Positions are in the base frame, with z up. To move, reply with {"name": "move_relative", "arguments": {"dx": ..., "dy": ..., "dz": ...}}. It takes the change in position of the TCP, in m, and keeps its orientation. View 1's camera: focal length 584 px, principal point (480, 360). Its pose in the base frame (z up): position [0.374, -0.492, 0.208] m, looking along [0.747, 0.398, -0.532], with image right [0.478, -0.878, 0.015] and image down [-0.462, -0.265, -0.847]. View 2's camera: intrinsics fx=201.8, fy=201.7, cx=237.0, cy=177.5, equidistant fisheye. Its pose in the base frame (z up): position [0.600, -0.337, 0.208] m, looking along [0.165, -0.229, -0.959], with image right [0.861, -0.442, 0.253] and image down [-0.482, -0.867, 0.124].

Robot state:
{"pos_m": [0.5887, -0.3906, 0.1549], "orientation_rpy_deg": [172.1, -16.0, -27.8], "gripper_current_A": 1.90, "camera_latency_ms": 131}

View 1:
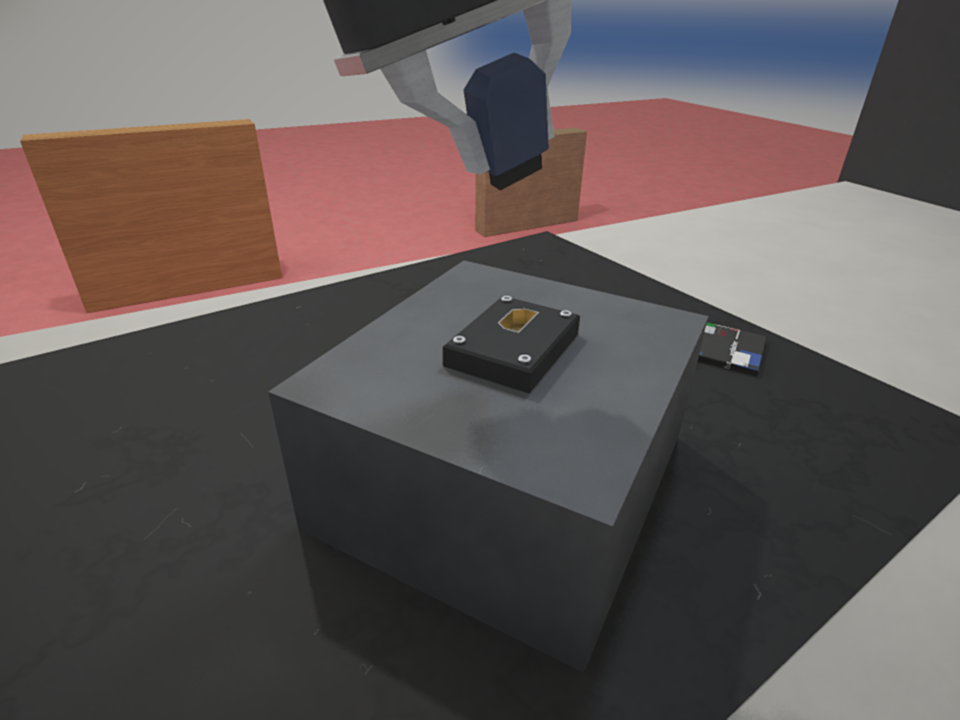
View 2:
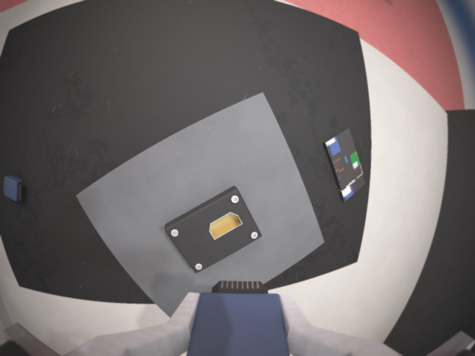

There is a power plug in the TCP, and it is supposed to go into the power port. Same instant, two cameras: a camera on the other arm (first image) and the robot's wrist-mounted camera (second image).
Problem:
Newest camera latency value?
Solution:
131 ms
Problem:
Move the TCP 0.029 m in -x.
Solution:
{"name": "move_relative", "arguments": {"dx": -0.0290, "dy": 0.0000, "dz": 0.0000}}
